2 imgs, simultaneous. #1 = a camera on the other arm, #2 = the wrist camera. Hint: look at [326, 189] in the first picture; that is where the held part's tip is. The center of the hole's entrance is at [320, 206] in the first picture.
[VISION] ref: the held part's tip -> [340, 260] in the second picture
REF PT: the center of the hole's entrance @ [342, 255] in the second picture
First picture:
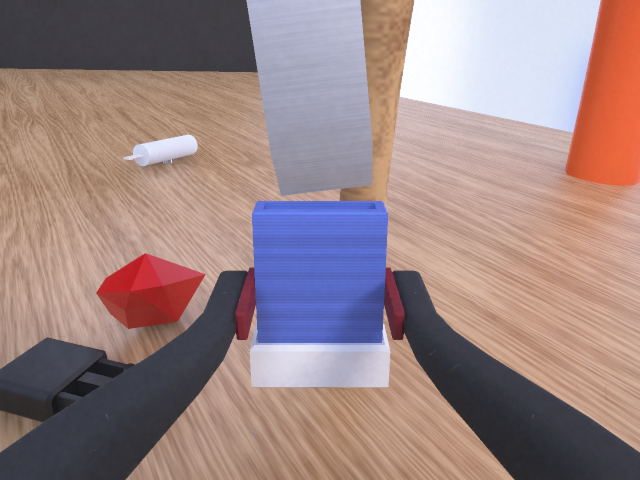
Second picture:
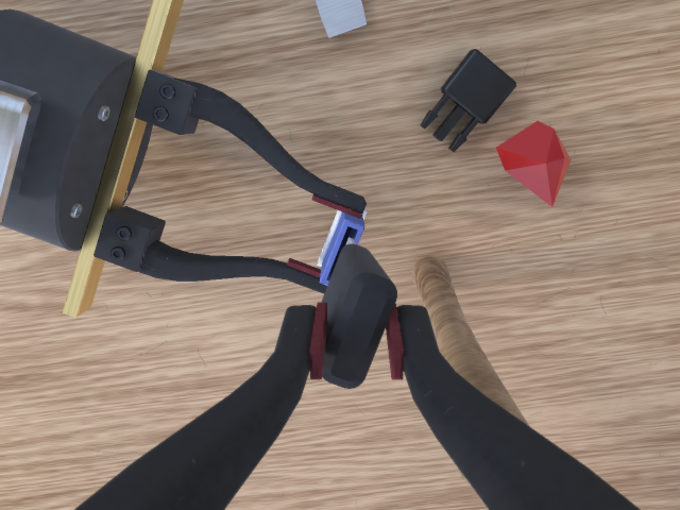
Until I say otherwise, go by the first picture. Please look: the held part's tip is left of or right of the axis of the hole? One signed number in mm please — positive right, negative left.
1.2
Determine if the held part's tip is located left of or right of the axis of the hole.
right
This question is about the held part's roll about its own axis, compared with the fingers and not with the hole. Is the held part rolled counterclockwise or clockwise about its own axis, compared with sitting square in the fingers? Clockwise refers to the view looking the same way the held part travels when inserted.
clockwise
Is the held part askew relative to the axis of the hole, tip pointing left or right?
right
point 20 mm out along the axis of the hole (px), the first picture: [320, 95]
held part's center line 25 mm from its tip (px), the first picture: [309, 47]
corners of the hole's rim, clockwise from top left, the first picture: [265, 203], [374, 203], [376, 209], [263, 209]
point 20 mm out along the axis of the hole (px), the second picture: [342, 270]
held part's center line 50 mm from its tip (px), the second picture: [346, 285]
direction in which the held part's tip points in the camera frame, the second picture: [-0.03, -0.12, 0.99]
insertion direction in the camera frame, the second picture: [0.00, -0.23, 0.97]
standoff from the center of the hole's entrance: 3.1 mm
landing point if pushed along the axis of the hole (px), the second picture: [340, 258]
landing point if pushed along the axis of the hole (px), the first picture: [326, 206]
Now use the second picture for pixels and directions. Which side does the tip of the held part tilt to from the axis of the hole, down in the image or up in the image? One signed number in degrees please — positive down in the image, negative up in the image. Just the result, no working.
6.7
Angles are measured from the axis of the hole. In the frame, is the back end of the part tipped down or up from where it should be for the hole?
up
